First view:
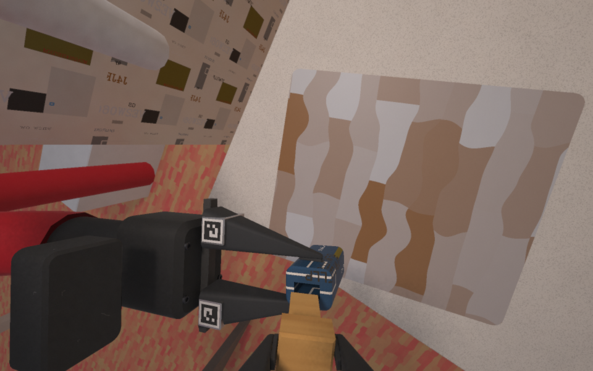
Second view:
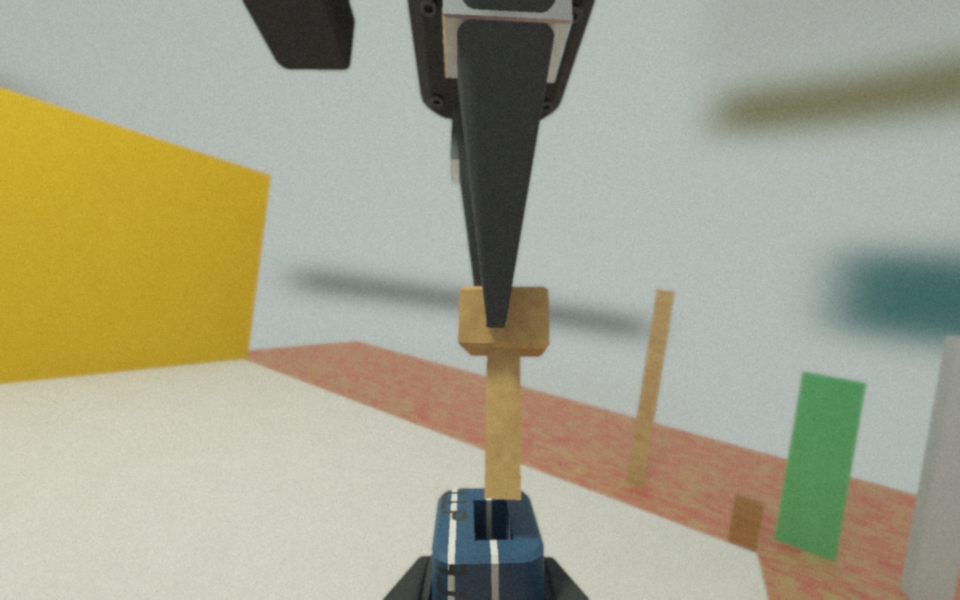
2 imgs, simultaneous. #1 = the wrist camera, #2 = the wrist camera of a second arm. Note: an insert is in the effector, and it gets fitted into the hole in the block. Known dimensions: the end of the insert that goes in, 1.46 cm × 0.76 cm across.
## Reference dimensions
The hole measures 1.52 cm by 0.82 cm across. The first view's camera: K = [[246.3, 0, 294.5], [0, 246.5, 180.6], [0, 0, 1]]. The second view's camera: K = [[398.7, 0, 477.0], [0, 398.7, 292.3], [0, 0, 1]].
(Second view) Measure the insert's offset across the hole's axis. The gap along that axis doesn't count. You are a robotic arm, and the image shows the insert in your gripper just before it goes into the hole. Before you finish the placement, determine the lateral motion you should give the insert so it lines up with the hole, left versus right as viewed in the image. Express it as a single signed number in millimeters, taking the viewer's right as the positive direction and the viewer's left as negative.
-3 mm

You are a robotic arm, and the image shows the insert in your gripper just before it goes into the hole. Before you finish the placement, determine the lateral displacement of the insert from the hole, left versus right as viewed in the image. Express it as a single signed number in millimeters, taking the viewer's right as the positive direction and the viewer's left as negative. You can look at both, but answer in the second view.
+3 mm

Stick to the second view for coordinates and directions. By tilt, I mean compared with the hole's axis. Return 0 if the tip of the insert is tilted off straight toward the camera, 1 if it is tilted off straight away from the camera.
0
